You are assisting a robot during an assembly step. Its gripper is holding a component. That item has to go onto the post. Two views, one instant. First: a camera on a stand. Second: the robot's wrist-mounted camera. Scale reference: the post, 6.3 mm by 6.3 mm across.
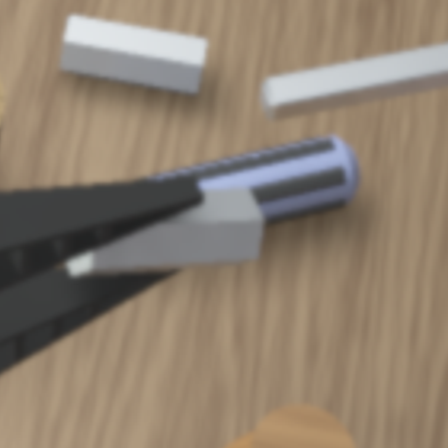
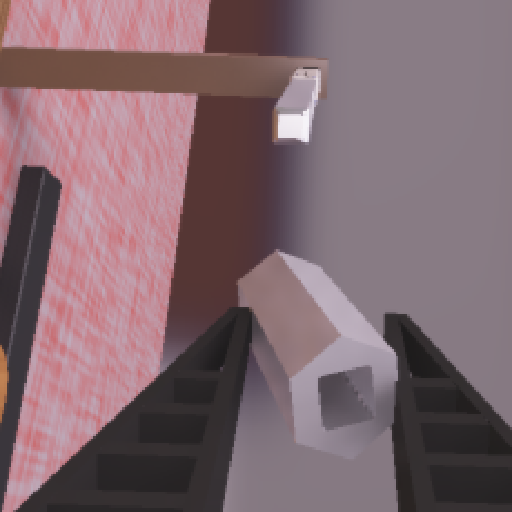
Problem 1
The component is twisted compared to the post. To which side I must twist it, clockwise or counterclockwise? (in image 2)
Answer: Clockwise

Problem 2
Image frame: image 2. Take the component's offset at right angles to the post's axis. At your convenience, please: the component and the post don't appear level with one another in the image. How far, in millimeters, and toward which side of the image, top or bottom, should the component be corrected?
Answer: Toward the top, 25.6 mm

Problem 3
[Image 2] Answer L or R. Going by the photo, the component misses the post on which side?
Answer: L

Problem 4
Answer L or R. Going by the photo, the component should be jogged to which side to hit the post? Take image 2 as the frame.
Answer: R

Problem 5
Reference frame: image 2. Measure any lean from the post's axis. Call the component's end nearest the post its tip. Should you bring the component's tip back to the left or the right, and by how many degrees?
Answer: The right, 17°

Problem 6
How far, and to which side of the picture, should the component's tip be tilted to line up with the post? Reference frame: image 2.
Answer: 17° to the right

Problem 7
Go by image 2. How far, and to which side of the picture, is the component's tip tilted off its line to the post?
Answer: 17° to the left
